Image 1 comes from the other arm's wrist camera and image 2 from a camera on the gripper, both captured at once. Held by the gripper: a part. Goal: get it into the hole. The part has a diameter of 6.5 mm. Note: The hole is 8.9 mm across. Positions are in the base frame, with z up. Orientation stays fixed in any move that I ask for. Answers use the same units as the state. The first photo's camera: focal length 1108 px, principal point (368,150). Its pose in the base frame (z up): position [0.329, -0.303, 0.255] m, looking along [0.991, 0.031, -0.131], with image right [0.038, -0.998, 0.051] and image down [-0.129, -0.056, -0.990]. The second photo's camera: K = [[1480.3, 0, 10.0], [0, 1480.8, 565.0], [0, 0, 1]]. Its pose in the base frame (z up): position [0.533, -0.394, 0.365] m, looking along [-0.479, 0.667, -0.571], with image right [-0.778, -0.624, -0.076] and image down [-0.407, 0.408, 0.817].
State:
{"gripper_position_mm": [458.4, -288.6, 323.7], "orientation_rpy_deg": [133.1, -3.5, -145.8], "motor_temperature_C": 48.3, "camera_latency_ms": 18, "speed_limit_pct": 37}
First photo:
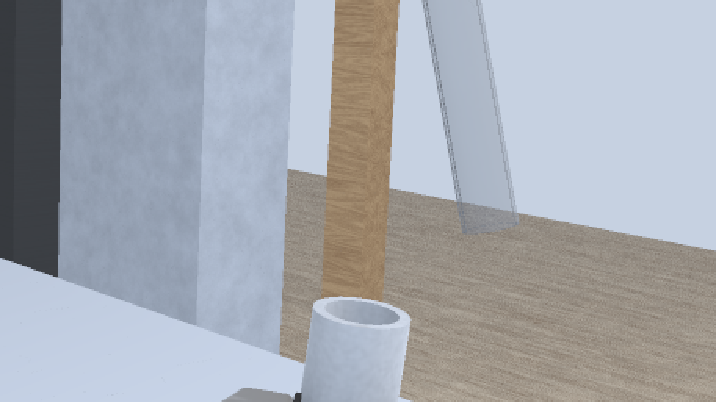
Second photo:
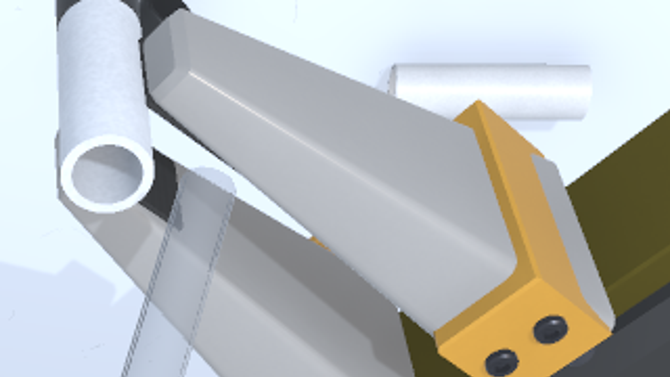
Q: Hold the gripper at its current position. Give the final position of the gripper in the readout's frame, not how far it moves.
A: [458.4, -288.6, 323.7]
